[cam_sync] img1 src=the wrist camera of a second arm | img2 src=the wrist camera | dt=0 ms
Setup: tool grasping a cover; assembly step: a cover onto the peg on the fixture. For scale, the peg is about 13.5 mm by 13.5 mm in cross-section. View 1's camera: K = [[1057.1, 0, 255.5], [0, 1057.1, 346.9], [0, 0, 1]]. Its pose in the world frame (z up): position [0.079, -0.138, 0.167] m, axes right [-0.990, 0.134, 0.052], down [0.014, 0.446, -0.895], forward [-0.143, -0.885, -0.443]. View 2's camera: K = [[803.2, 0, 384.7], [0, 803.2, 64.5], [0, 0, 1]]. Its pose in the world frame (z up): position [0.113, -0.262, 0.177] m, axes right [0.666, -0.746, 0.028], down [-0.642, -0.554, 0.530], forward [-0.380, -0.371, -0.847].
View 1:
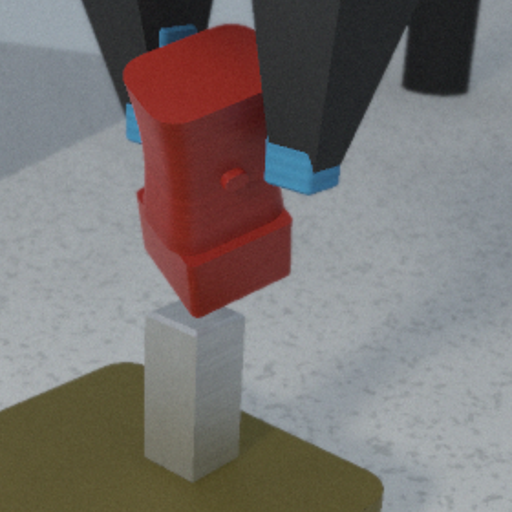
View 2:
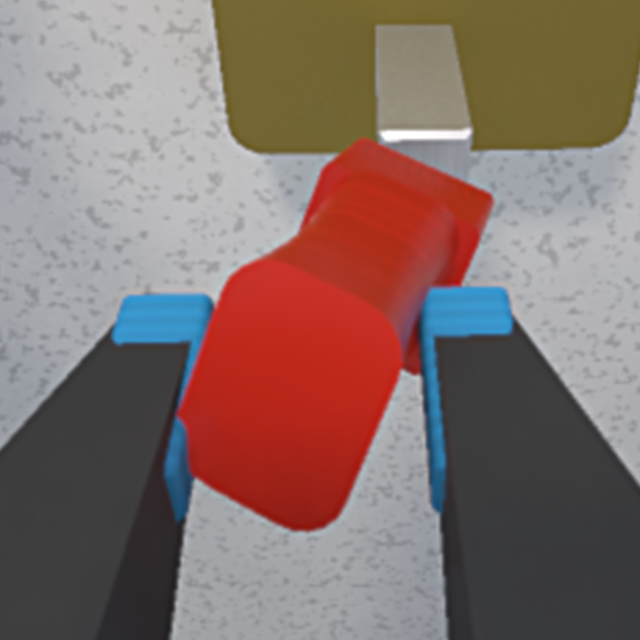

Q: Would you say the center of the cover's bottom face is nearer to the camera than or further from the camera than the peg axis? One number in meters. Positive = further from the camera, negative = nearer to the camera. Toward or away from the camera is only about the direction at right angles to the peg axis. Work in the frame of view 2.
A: 0.0005
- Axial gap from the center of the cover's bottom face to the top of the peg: 0.0116 m
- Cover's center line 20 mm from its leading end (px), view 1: [211, 183]
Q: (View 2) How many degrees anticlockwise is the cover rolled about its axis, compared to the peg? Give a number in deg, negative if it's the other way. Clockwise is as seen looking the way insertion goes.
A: -18
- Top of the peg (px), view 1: [195, 311]
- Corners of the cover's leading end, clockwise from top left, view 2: [358, 133], [498, 195], [442, 327], [309, 263]
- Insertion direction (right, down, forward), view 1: [-0.05, 0.90, 0.44]
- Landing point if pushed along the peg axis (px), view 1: [214, 317]
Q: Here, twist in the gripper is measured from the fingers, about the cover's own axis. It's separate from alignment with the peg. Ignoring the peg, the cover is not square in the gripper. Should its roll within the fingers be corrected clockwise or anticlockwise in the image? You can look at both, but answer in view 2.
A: Anticlockwise
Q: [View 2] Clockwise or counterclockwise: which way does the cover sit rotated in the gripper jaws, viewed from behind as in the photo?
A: Clockwise
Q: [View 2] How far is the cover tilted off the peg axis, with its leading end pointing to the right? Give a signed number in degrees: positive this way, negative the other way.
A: 14
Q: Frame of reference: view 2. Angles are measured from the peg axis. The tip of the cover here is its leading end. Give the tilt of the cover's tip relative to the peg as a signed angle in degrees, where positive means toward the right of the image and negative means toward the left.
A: +14°
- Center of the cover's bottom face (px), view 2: [400, 230]
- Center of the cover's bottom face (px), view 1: [217, 259]
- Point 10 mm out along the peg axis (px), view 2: [430, 217]
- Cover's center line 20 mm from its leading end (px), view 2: [360, 288]
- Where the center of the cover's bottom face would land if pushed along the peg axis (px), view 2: [397, 175]
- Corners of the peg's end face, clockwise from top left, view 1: [151, 311], [194, 294], [239, 312], [196, 330]
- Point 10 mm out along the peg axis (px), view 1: [196, 262]
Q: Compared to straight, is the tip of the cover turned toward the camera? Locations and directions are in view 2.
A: No
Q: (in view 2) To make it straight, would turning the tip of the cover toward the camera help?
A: Yes
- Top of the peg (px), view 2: [425, 170]
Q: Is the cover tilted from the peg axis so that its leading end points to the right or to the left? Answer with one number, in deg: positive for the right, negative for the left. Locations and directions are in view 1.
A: 4
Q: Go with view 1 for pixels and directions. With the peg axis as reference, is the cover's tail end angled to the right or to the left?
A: Left
